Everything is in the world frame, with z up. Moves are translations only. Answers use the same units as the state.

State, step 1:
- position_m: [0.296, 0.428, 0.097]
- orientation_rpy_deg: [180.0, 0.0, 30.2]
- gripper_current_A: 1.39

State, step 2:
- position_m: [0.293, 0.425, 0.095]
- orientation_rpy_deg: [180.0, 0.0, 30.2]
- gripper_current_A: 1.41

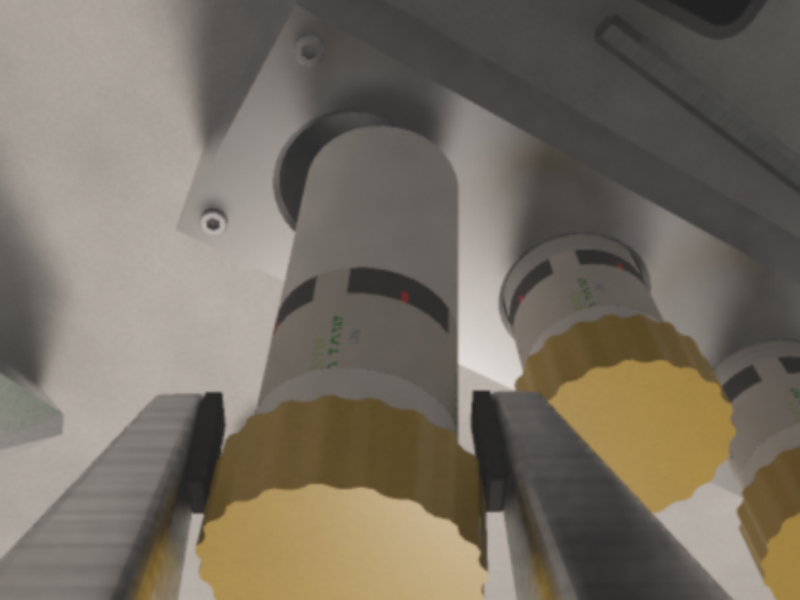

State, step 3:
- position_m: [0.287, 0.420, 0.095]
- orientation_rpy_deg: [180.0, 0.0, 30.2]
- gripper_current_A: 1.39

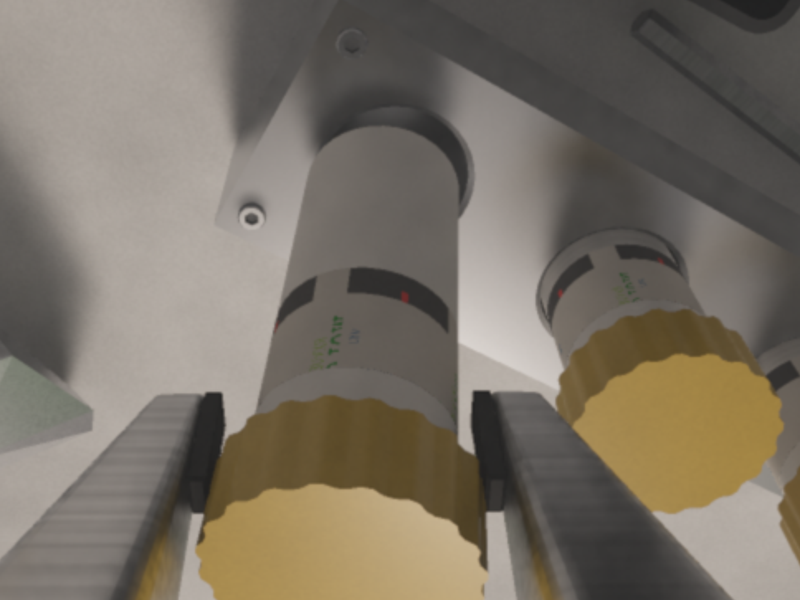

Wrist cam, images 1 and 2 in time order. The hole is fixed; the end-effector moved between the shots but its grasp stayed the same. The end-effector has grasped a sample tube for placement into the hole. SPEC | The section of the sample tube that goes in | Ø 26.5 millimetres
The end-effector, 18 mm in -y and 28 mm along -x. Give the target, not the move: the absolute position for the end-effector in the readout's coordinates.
[0.259, 0.402, 0.095]

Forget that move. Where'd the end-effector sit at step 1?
[0.296, 0.428, 0.097]

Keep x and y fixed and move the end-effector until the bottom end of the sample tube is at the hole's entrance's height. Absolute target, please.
[0.287, 0.420, 0.087]
